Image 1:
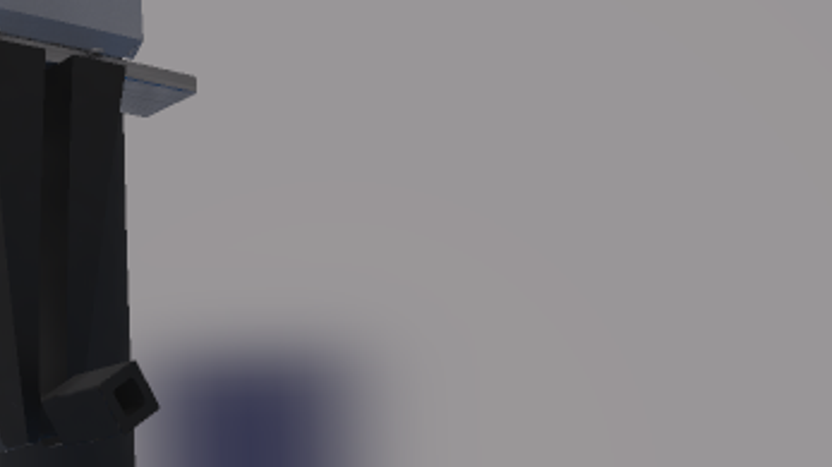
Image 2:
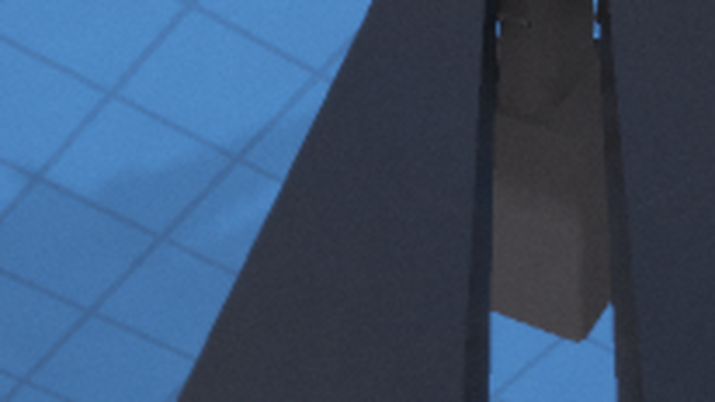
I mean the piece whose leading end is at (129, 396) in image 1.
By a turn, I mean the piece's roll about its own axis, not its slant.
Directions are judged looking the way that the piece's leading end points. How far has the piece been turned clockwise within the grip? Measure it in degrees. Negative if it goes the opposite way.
29

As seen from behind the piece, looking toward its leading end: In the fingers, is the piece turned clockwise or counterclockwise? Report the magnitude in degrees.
Clockwise, 29°
